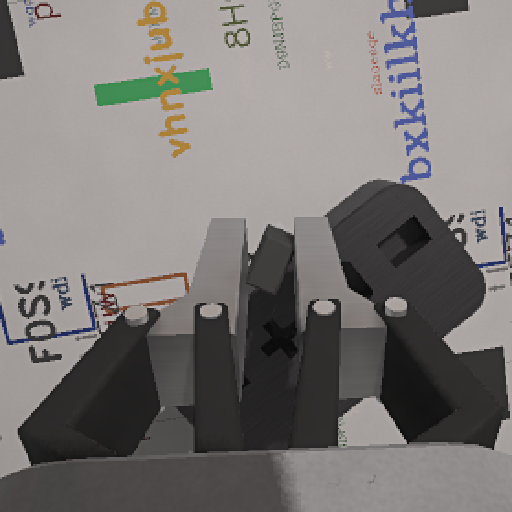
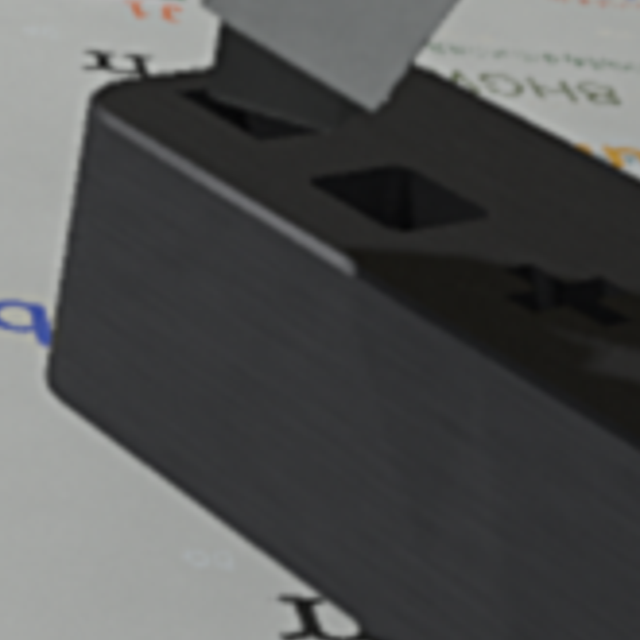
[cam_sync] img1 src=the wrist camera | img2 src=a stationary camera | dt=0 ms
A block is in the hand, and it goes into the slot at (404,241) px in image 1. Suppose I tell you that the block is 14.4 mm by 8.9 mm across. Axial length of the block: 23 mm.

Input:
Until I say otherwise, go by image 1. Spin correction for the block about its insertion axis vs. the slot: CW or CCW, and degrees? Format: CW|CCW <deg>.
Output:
CW 27
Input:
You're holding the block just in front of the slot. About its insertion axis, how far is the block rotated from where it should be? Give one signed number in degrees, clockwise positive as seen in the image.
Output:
-27°
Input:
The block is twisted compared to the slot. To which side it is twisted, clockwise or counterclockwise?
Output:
Counterclockwise
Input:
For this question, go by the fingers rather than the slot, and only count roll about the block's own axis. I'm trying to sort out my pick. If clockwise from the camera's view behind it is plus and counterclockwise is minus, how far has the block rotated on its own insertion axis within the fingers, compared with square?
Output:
25°
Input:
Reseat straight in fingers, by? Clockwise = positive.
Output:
-25°
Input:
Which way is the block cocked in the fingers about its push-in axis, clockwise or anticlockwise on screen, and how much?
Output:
clockwise, 25°
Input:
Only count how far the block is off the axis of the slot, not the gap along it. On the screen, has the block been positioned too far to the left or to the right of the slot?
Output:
It has been positioned too far to the left.
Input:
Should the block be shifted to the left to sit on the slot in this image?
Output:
No
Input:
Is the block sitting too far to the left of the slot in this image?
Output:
Yes
